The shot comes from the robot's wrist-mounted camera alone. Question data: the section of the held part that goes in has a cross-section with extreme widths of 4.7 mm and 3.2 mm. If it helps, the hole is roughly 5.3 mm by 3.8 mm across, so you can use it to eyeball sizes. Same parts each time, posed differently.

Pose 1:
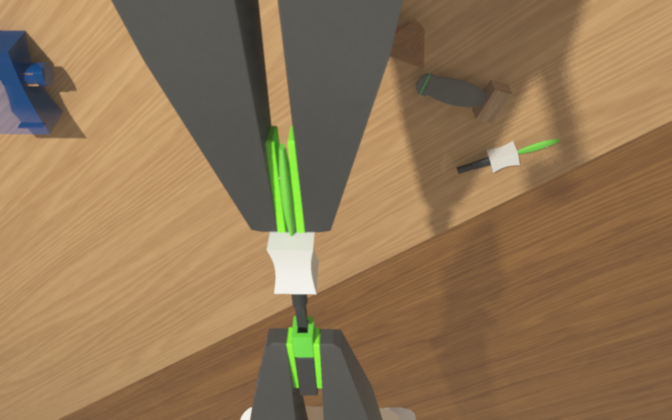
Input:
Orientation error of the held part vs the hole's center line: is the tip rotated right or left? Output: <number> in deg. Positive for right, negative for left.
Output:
0
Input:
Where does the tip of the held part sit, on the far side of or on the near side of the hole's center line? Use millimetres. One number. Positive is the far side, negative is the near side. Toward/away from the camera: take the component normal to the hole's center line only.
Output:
0.0
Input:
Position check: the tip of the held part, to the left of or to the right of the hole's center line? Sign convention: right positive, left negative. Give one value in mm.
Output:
0.0
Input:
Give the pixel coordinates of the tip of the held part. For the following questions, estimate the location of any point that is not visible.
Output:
(302, 321)
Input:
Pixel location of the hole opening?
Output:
(302, 326)

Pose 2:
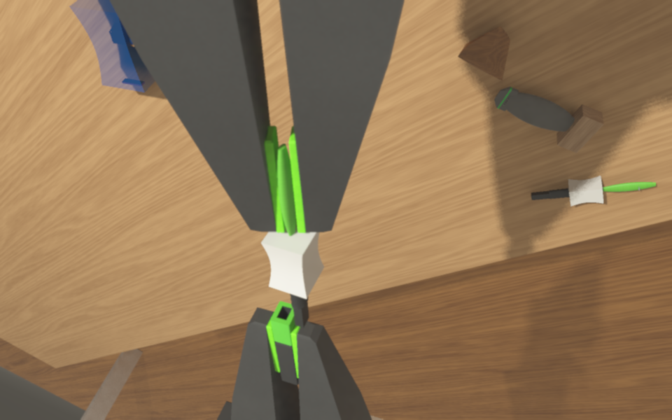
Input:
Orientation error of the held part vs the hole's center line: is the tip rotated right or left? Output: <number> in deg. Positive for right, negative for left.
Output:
0
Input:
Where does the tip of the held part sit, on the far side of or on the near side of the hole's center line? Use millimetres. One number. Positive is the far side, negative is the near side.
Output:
-4.9
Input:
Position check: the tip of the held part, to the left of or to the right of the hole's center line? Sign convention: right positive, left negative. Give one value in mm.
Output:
5.8
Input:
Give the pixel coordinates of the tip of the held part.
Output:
(302, 321)
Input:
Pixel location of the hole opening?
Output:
(284, 312)

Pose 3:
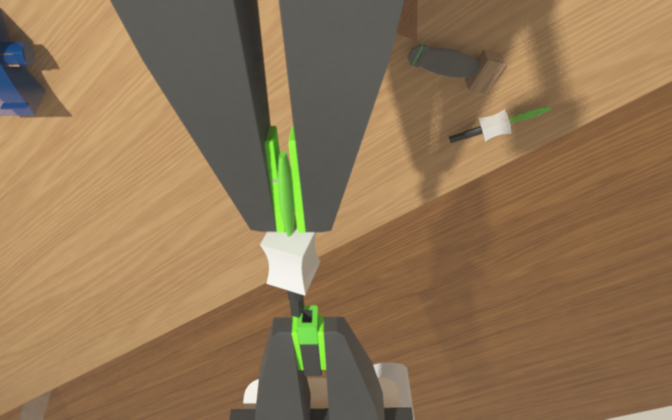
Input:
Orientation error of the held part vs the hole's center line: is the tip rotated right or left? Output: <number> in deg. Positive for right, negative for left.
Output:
-2
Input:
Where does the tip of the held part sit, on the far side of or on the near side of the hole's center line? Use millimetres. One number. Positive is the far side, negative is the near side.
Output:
-0.3
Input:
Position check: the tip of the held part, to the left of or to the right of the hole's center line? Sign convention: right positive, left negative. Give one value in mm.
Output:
-3.1
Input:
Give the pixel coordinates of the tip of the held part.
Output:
(297, 311)
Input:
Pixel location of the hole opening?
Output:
(307, 316)

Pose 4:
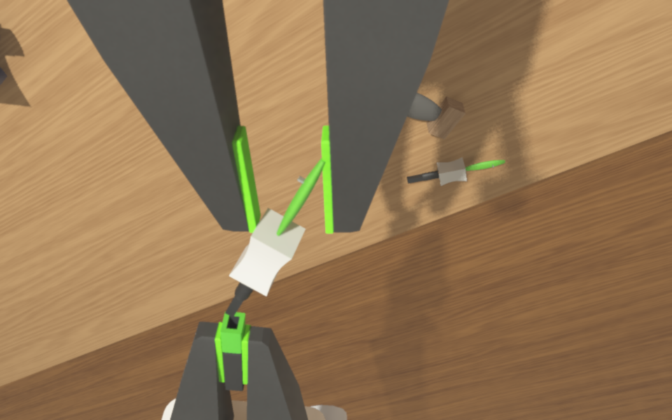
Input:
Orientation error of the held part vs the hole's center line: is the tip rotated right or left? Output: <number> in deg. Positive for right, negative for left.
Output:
-19
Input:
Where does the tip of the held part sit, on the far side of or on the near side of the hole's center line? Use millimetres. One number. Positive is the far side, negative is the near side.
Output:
0.1
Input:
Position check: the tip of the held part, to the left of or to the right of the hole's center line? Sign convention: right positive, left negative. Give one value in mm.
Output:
-0.3
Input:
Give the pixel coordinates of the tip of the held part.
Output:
(231, 310)
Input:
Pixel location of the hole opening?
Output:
(233, 322)
